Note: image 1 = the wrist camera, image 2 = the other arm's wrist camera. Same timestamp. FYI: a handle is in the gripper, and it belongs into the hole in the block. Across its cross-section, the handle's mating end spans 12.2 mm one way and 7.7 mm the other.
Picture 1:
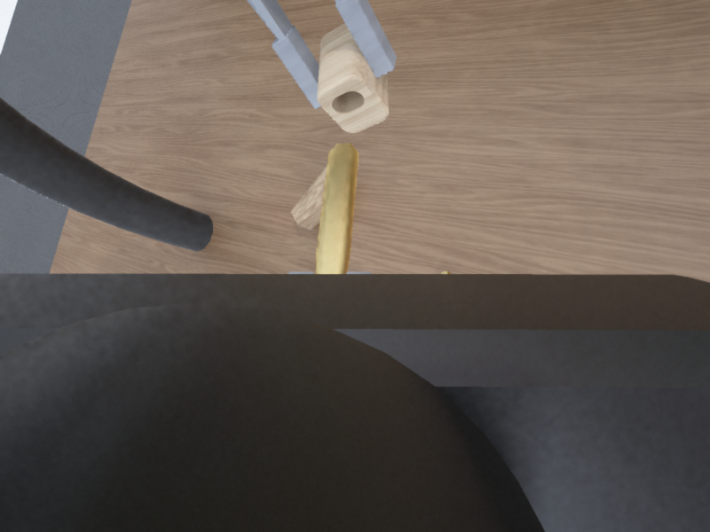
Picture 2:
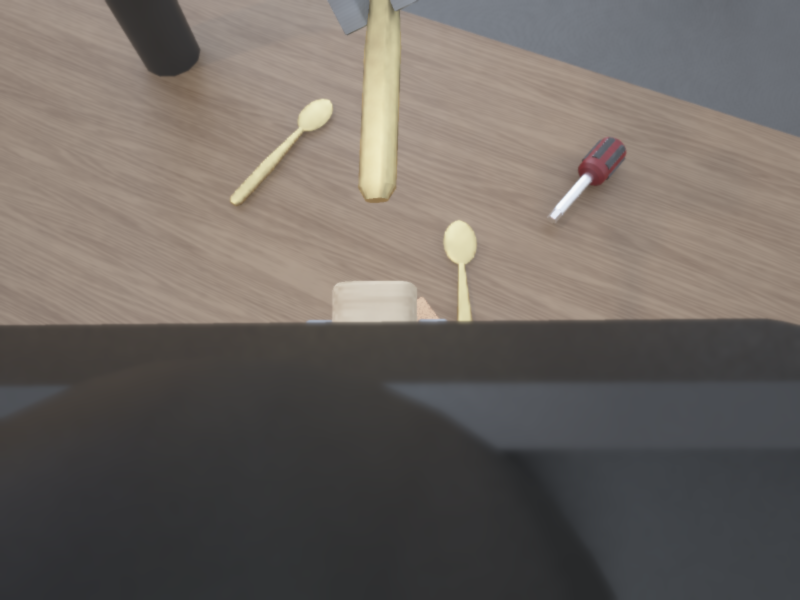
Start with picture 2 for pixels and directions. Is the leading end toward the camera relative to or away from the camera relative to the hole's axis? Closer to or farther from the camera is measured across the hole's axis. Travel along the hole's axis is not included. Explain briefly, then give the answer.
Picture 2: leading end at [376, 200], hole at [377, 287]
Picture 1: leading end at [344, 147], hole at [348, 102]
Let g be the gap along the axis, d the offset away from picture 2's camera, and s the offset to the right in picture 2
s ≈ -0.3 mm
In picture 2 it looks 26.3 mm out along the axis: 0.98 g - 0.18 d = 26.3
In picture 1 it looks 16.9 mm out along the axis: 0.69 g + 0.57 d + 0.45 s = 16.9
Solving: g = 26.4 mm, d = -2.1 mm
So: Toward
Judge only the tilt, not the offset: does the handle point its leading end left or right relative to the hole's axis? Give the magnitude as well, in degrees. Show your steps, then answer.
Leading end at [376, 200]
50 mm back along its center line: [382, 46]
If it were straight, that would be at [377, 50]
The difference has a component of 5.7 px right
At about 3.16 px/mm, that's 5.7 / 3.16 = 1.8 mm
Its tail end leans asin(1.8 / 50) = 2° that way, so its leading end points left
So: 2 degrees left
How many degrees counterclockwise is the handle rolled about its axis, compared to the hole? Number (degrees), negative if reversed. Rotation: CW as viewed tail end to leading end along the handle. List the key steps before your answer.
Across its leading end, its midline runs from [366, 201] to [387, 199]
Matched to the hole, that would run from [364, 200] to [388, 200]
So it's rolled about 24° clockwise
So: -24
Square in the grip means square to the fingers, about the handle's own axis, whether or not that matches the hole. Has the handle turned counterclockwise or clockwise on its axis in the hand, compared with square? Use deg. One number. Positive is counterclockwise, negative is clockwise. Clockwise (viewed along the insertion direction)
8
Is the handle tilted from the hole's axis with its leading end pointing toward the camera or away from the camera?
Away
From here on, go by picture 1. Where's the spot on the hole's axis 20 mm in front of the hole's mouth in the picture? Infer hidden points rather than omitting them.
[347, 138]
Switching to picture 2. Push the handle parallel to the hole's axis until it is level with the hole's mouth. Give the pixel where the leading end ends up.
[376, 286]
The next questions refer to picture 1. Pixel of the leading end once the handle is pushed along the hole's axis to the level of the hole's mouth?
[345, 99]
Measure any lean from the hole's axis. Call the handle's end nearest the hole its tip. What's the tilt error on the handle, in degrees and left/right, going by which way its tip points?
3° right
